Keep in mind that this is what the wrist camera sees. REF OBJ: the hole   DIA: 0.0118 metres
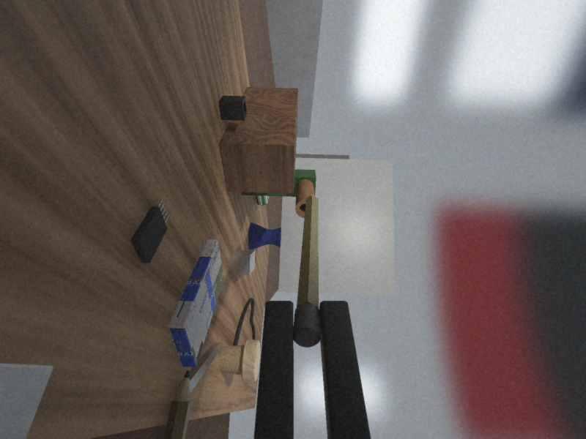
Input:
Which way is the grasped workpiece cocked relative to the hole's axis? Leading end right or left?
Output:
right
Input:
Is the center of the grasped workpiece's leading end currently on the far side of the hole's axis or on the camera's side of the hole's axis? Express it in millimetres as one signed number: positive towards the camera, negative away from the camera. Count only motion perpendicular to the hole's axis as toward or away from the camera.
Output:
26
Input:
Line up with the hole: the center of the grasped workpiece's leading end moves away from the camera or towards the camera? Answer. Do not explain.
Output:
away
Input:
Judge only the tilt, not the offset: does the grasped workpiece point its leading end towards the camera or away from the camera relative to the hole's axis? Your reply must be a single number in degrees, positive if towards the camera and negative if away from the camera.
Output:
-1
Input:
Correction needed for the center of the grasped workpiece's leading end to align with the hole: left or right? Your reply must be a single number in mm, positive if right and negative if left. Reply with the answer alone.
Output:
-7
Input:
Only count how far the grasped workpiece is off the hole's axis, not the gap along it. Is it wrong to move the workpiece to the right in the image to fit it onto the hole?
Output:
Yes
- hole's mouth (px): (305, 209)
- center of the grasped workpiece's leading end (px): (312, 194)
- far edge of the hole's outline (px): (305, 214)
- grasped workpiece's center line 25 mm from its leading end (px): (311, 206)
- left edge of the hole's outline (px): (299, 209)
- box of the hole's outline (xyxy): [299, 203, 311, 214]
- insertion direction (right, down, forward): [0.03, -0.47, 0.88]
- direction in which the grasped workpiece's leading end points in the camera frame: [0.07, -0.46, 0.89]
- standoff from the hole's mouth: 26 mm
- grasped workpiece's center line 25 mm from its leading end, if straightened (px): (313, 207)
